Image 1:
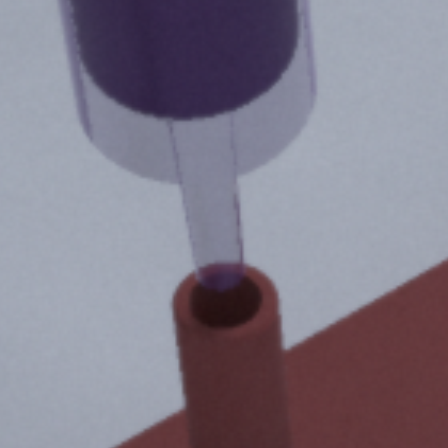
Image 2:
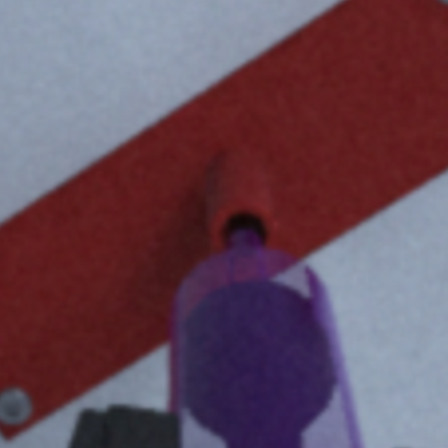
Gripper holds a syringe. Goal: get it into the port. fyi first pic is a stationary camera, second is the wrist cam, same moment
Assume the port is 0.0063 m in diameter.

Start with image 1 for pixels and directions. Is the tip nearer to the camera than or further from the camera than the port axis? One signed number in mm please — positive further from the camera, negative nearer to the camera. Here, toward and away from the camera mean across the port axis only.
0
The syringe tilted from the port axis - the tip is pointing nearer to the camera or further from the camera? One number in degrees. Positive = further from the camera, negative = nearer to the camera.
3
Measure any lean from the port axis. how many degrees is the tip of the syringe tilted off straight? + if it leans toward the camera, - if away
-3°
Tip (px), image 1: (220, 270)
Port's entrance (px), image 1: (225, 300)
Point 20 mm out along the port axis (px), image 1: (207, 147)
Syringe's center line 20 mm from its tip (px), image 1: (200, 126)
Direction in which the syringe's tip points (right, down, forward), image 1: [0.02, 0.53, 0.85]
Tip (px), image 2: (244, 244)
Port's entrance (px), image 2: (244, 234)
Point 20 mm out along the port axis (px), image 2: (251, 285)
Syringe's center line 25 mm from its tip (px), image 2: (252, 324)
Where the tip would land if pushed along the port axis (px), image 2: (243, 234)
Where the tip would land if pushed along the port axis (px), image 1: (223, 300)
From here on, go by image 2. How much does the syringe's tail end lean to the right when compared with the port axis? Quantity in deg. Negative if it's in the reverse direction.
-1
